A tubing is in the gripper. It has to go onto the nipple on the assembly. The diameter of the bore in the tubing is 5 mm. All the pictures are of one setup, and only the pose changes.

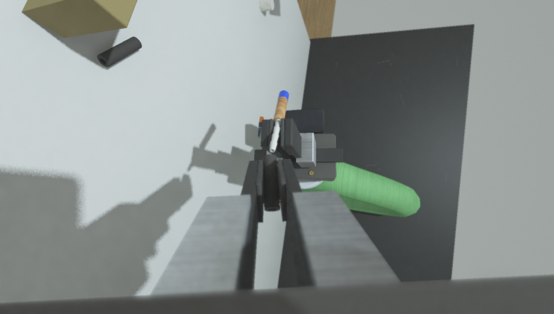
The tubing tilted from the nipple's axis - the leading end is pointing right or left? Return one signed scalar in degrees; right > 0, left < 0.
-13
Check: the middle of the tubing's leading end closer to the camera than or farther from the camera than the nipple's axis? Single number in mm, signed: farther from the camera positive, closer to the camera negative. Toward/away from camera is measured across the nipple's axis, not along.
3.0
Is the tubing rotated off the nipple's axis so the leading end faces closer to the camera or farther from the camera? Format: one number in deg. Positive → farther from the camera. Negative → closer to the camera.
-9
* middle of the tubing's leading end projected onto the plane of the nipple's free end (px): [270, 153]

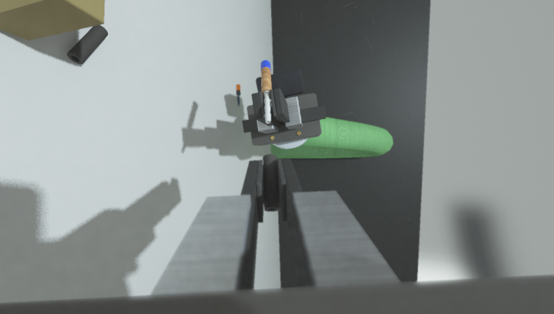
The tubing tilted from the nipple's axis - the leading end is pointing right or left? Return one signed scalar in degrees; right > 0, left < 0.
0
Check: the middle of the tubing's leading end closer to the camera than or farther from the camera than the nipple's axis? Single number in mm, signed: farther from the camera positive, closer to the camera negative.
0.0
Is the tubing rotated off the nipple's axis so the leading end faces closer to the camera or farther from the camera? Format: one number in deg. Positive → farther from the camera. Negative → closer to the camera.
0
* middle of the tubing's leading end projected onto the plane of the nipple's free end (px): [268, 122]

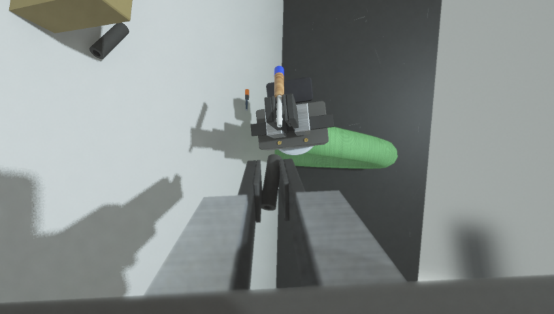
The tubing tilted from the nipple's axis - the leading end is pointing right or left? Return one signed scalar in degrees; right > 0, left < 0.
6
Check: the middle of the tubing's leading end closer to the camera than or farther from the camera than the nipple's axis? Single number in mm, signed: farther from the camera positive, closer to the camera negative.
-1.1
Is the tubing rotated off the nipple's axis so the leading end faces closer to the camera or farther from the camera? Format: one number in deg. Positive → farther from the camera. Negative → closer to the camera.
4
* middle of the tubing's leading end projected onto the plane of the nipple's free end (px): [274, 124]

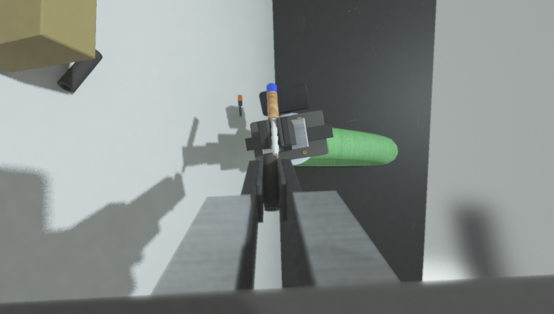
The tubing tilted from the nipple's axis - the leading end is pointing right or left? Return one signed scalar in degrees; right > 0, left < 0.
0
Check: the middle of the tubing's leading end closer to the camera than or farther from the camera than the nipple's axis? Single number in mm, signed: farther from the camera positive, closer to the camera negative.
-1.5
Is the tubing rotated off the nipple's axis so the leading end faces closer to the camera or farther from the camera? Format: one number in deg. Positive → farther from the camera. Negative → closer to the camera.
0
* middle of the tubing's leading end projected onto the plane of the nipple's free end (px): [269, 153]

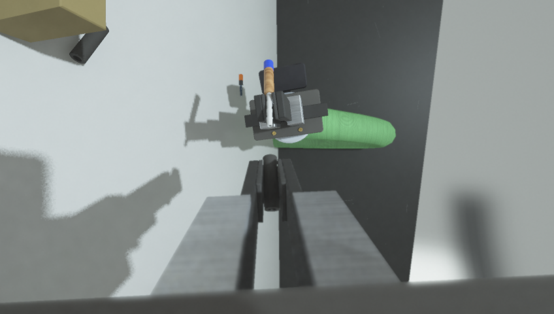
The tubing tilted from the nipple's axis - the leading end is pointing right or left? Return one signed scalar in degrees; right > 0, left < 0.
-1
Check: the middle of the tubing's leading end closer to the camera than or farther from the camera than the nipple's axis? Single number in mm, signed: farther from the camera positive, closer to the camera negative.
-4.6
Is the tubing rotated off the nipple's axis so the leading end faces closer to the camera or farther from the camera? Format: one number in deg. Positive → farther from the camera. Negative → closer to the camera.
4
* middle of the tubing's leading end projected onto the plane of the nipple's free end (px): [269, 122]

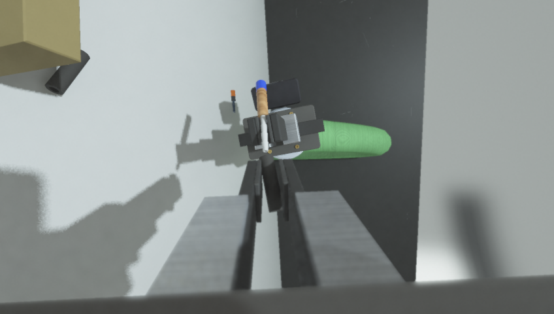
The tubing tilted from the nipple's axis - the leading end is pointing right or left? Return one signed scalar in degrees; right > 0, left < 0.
-7
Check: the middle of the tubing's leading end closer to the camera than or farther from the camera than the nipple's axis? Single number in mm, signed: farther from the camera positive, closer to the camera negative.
-5.1
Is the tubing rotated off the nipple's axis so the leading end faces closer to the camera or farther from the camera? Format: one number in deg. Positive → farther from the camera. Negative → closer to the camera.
-8
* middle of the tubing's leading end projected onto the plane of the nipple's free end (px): [265, 147]
